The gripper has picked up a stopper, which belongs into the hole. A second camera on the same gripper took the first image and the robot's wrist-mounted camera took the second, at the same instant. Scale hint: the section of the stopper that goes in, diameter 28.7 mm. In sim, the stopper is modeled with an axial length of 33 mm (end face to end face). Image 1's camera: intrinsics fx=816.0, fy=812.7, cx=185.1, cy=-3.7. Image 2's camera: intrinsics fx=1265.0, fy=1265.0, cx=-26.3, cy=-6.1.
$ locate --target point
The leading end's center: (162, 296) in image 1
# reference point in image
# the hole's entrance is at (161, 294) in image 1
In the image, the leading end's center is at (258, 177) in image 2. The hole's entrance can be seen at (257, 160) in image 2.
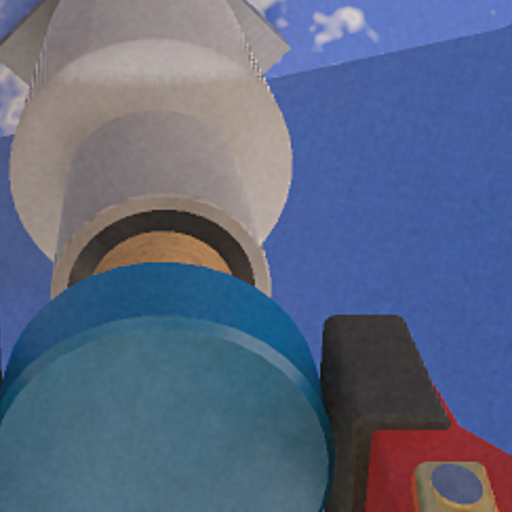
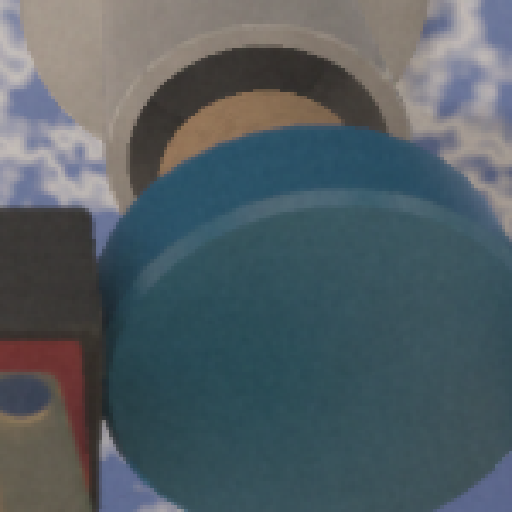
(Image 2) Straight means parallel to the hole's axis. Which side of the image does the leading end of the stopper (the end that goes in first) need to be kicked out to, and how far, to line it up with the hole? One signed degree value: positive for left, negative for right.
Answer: -3°

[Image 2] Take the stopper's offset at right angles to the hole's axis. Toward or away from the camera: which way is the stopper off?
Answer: Away from the camera

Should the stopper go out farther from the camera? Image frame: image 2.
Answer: No
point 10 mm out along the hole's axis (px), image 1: (164, 336)
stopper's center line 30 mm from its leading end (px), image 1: (160, 451)
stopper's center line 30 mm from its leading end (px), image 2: (316, 359)
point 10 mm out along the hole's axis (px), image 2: (268, 210)
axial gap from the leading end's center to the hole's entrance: 2.0 mm
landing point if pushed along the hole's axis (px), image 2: (256, 167)
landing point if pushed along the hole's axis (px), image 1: (161, 288)
